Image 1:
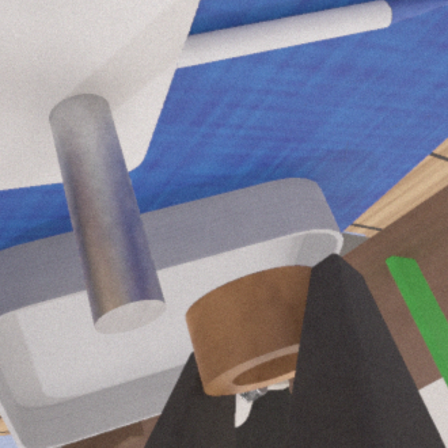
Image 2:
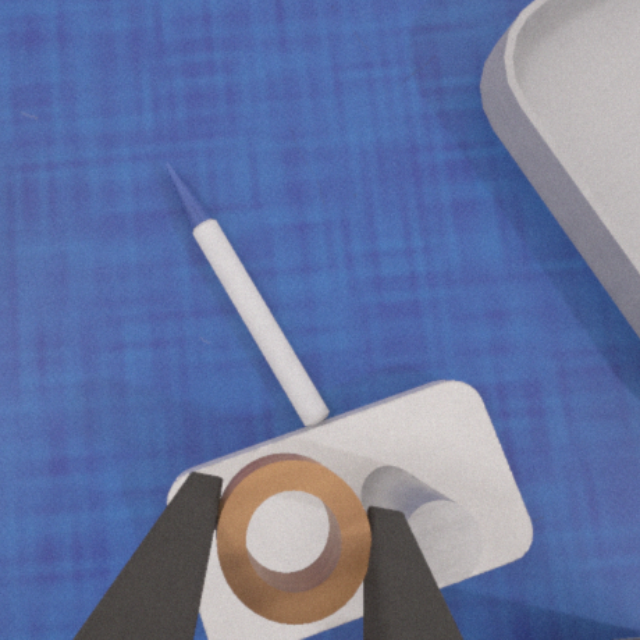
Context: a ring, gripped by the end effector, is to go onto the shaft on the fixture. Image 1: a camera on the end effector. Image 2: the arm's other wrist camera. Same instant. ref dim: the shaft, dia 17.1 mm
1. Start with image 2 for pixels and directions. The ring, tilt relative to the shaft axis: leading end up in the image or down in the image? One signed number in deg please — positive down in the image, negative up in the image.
1
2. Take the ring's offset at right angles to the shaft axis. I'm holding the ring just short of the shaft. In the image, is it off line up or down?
up
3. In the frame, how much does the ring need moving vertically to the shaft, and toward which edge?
5 mm, toward the bottom edge
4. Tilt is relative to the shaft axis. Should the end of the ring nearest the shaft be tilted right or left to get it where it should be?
right
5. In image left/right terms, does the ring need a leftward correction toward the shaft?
No
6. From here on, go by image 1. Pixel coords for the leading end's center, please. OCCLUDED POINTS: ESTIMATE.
(252, 295)
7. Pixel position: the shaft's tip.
(130, 317)
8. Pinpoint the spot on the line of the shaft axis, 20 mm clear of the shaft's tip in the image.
(153, 406)
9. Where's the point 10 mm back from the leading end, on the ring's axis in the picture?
(269, 345)
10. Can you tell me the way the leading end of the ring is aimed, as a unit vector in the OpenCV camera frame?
[-0.28, -0.77, 0.57]
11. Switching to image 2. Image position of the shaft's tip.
(443, 541)
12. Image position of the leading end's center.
(285, 525)
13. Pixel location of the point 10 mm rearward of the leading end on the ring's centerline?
(291, 536)
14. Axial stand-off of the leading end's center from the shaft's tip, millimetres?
12 mm
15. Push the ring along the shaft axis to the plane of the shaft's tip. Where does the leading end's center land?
(282, 514)
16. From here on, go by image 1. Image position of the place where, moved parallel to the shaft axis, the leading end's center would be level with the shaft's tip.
(232, 240)
